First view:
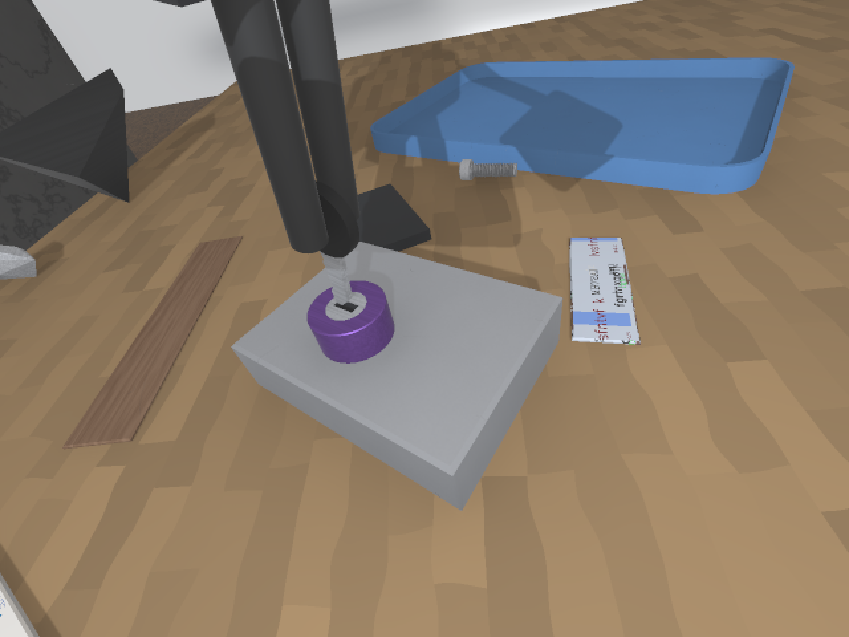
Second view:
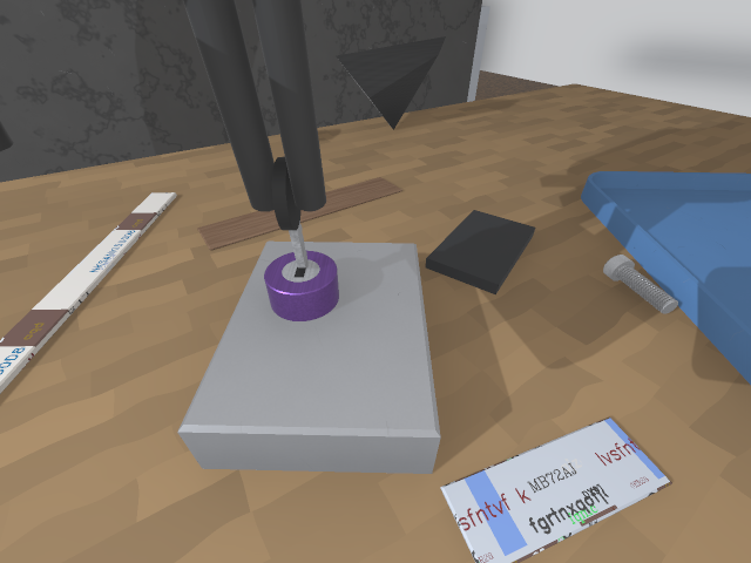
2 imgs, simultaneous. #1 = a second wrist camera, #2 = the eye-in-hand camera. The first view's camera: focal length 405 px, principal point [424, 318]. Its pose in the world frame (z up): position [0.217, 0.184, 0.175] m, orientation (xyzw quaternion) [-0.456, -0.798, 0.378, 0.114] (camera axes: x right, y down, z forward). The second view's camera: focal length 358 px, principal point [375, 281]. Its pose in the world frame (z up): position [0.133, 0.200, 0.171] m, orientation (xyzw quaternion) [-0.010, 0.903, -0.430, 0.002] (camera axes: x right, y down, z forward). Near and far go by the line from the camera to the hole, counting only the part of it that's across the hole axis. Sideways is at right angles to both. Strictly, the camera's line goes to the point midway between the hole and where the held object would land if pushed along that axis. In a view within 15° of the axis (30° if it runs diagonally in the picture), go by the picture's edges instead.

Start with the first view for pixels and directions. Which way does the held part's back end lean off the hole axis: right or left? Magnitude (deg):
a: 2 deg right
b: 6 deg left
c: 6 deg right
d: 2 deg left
c
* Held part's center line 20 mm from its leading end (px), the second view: [294, 223]
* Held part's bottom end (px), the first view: [342, 301]
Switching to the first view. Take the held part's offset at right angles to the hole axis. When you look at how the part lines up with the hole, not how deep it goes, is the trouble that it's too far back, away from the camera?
Yes
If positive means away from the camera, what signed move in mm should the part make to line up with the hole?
-2.4 mm
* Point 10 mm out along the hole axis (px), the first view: [336, 281]
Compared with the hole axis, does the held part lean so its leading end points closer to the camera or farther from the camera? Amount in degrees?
10 deg farther
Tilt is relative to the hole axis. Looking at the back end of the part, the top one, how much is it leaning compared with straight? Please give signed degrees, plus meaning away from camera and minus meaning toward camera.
-10°
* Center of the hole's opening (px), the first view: [346, 305]
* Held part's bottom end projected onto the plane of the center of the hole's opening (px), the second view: [304, 266]
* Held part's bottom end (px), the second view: [304, 265]
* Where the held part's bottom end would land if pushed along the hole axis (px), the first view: [342, 302]
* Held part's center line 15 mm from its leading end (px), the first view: [334, 266]
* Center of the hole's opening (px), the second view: [300, 270]
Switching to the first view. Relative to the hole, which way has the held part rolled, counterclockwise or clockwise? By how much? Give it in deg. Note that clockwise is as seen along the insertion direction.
2 deg counterclockwise
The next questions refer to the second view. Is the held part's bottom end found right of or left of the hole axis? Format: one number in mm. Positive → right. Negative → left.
1.4
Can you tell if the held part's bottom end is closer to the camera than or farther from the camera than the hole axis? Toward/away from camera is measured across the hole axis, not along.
Farther
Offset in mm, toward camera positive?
-2.1 mm
